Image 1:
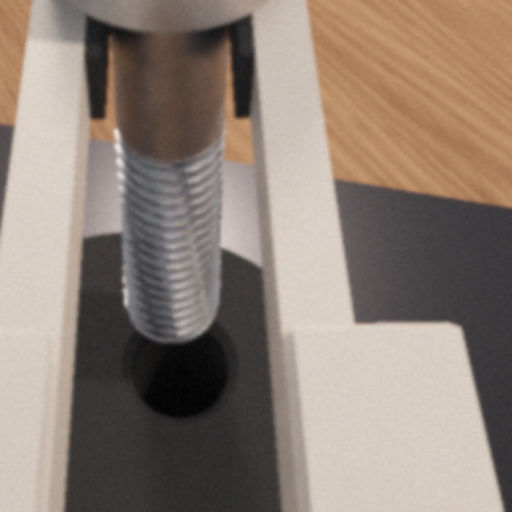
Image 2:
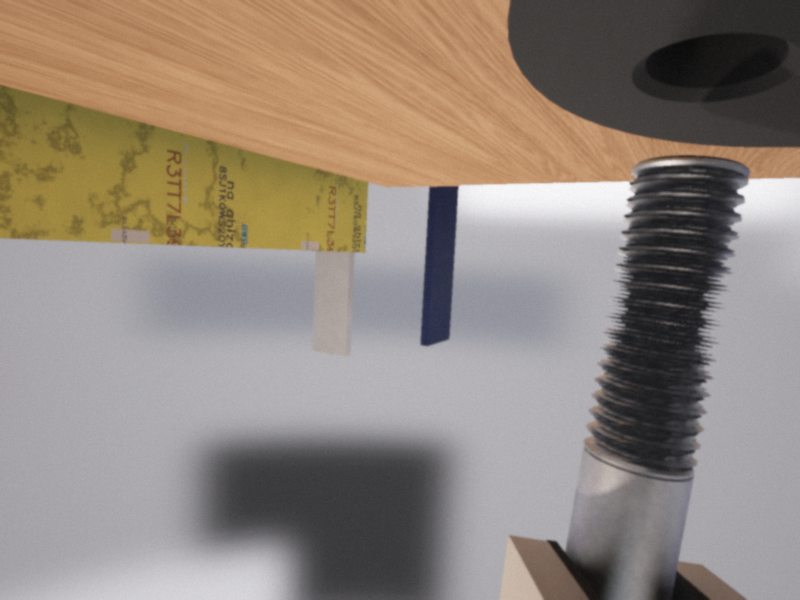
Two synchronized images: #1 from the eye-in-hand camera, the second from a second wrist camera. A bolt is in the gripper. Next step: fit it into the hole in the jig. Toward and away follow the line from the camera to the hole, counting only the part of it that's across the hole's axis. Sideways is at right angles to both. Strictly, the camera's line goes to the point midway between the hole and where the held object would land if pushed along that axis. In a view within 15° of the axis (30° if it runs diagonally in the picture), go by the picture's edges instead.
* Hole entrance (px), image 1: (180, 364)
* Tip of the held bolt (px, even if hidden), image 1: (172, 302)
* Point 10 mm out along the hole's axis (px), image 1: (180, 340)
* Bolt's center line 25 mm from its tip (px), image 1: (171, 228)
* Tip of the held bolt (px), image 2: (688, 168)
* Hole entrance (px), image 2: (710, 72)
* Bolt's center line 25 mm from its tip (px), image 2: (664, 301)
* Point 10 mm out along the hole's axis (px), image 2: (701, 129)
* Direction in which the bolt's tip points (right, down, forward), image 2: [0.15, -0.99, -0.06]
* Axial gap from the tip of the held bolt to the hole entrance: 15.3 mm
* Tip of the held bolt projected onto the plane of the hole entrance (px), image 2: (701, 86)
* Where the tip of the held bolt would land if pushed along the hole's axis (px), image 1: (172, 340)

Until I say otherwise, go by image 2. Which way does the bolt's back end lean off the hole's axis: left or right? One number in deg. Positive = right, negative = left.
-1

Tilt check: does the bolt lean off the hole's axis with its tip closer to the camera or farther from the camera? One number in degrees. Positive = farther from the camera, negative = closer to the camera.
-2

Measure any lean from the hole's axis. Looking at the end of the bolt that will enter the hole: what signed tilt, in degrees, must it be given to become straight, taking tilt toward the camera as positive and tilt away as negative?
-2°

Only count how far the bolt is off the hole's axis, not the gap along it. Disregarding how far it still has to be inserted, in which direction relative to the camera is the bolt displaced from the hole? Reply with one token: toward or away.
away

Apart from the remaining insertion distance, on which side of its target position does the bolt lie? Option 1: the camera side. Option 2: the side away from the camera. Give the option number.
2

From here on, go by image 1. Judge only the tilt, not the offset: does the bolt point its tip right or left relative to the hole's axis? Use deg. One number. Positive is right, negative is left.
0
